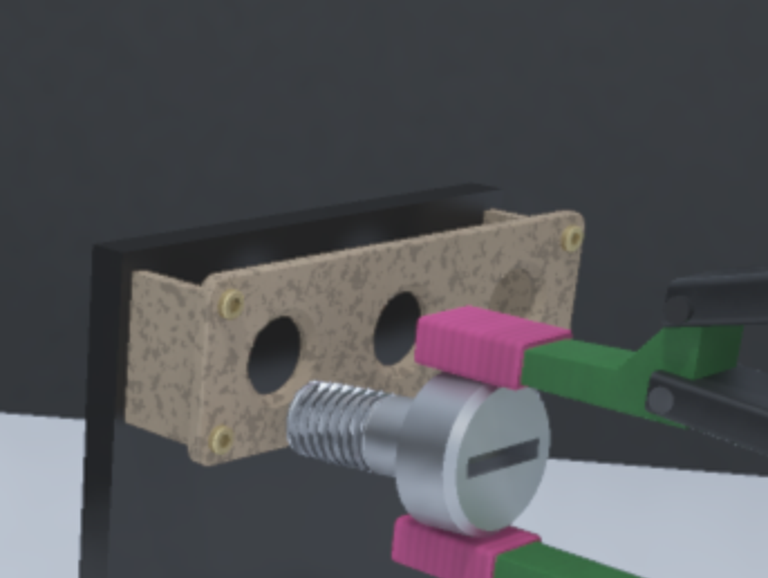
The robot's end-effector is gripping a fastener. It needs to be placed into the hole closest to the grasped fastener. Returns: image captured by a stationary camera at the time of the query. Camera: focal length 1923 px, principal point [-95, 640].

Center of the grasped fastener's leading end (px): [310, 418]
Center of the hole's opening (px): [282, 358]
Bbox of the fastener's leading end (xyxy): [285, 382, 334, 453]
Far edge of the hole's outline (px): [308, 366]
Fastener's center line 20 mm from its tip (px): [388, 434]
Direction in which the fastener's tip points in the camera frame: [-0.59, -0.24, 0.77]
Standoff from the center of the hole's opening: 8.4 mm
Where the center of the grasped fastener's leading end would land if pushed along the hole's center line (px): [280, 408]
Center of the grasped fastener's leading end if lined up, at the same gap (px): [313, 367]
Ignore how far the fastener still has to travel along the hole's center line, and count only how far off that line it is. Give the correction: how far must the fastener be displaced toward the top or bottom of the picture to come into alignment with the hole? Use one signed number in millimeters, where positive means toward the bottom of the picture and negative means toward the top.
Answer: -9.8 mm
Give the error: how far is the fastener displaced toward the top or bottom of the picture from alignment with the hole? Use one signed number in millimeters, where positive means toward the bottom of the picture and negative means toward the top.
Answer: +9.8 mm
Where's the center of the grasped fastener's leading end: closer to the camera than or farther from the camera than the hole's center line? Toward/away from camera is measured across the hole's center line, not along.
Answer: Farther
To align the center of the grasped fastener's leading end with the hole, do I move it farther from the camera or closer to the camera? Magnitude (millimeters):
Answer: 4.4 mm closer
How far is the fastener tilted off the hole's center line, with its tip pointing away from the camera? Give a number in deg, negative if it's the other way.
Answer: 1
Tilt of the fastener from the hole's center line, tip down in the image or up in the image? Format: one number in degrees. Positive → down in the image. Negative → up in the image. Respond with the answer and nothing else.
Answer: 5
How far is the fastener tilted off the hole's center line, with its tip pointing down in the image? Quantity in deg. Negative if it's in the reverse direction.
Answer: 5
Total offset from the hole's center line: 10.7 mm
